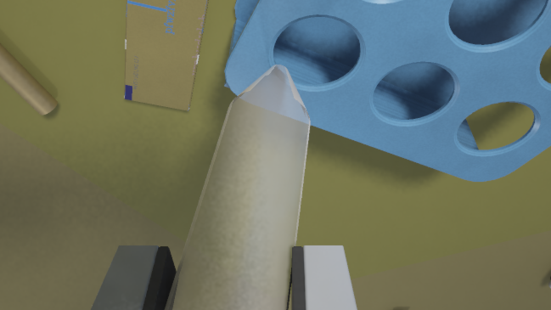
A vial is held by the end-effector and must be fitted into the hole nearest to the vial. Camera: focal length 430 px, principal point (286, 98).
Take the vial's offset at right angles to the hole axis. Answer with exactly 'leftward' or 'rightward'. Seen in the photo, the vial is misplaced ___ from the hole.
leftward

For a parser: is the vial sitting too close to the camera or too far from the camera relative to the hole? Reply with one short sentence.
It is too far from the camera.

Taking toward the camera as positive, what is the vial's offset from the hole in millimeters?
-5.5 mm

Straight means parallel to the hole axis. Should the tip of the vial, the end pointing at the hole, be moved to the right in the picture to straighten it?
No

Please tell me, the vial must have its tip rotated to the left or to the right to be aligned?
To the left.

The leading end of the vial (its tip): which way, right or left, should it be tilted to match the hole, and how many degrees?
Left, 7°
